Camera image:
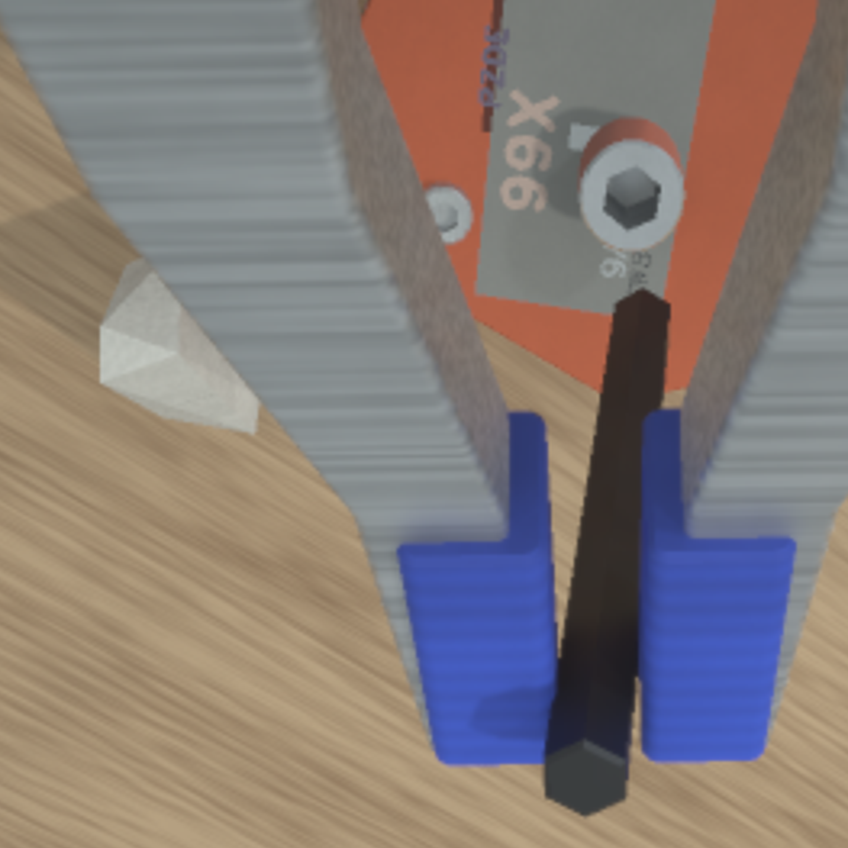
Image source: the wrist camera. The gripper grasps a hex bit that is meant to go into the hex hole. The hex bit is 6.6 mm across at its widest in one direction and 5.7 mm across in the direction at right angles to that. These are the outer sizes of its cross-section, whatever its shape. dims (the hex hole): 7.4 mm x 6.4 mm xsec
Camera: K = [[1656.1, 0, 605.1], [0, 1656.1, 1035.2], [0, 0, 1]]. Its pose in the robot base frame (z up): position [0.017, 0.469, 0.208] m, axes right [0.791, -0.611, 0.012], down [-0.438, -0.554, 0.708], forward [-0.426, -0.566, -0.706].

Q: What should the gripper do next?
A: Tilt the hex bit's rear end 4° to the right, pivoting on its tip. Roll it 9° clockwise, as seen from its rear end. Then slide it straight in.

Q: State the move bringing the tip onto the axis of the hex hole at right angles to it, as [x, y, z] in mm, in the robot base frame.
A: [-0.3, 0.0, 0.0]

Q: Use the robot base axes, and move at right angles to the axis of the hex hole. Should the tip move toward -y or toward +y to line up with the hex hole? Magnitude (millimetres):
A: 0.0 mm

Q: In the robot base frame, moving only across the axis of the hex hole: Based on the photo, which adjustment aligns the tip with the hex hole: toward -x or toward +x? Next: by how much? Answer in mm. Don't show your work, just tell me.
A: -x, 0.3 mm

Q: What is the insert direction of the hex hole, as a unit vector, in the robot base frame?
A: [0.00, 0.00, -1.00]
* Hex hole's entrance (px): [632, 198]
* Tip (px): [642, 318]
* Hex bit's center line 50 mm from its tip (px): [612, 554]
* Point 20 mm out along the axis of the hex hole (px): [636, 262]
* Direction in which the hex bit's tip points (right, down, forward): [0.06, -0.70, 0.71]
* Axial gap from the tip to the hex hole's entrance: 35.9 mm
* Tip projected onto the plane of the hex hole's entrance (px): [634, 196]
